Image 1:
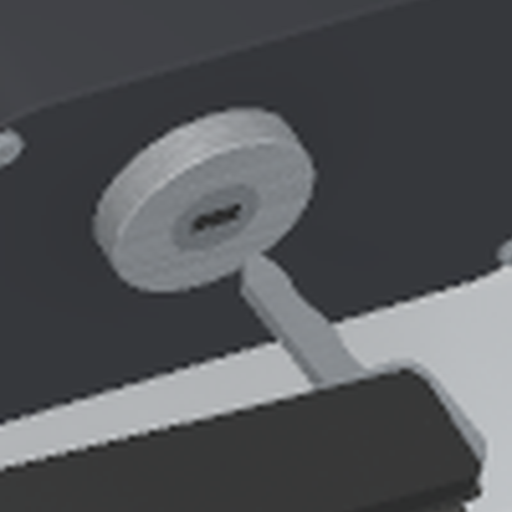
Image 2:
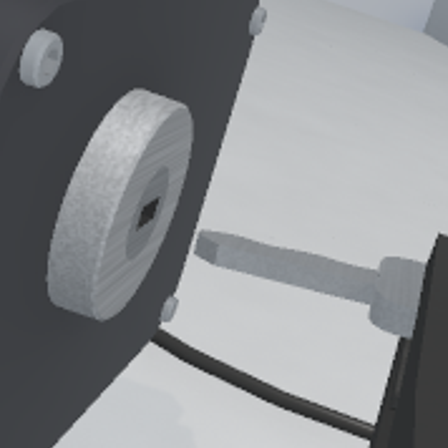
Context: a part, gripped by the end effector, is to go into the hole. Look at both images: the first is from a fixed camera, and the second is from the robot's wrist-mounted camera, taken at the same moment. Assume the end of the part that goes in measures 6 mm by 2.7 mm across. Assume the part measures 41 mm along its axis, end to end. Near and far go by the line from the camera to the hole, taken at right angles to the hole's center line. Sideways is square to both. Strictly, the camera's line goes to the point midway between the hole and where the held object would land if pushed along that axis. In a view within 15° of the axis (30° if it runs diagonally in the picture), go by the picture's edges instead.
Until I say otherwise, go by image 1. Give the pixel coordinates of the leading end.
(250, 261)
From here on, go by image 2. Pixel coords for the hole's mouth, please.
(148, 213)
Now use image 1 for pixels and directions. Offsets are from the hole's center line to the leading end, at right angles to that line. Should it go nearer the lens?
Yes
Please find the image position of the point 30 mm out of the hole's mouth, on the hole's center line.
(331, 400)
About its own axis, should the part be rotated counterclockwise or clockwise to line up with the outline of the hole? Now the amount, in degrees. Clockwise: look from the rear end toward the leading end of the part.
0 degrees
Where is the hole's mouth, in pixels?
(215, 218)
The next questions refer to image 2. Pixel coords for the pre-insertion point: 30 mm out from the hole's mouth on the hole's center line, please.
(385, 296)
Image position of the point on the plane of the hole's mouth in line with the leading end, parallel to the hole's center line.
(148, 224)
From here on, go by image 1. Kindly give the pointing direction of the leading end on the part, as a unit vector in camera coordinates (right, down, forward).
[-0.38, -0.64, 0.67]
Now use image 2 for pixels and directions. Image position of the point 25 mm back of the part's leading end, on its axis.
(395, 292)
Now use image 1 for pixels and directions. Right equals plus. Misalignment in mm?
0.8 mm
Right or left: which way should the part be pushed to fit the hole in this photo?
It should be pushed to the left.
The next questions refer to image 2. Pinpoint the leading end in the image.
(197, 241)
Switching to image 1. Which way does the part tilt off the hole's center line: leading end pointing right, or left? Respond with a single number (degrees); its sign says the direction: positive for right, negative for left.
-5
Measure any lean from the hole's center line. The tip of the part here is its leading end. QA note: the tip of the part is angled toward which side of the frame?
Left
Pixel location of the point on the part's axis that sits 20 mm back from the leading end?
(337, 372)
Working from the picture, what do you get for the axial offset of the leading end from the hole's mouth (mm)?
6.2 mm
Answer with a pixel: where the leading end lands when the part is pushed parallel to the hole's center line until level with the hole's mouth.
(227, 224)
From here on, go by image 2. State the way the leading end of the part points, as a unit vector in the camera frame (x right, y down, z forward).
[-0.96, -0.26, -0.09]
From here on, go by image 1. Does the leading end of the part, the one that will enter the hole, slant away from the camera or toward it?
away
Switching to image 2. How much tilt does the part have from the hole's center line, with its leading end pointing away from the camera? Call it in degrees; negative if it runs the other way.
-1
